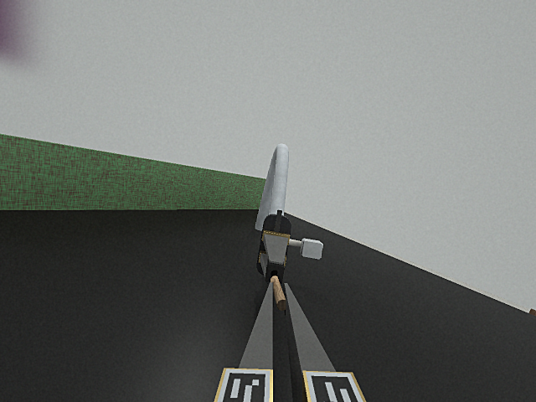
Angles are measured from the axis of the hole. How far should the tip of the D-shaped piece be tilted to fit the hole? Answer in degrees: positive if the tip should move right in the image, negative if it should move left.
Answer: +8°

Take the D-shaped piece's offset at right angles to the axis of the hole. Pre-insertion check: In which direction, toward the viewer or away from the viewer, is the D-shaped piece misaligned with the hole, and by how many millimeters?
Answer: Toward the viewer, 4.3 mm

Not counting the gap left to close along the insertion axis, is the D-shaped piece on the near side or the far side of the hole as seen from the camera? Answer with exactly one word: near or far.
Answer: near
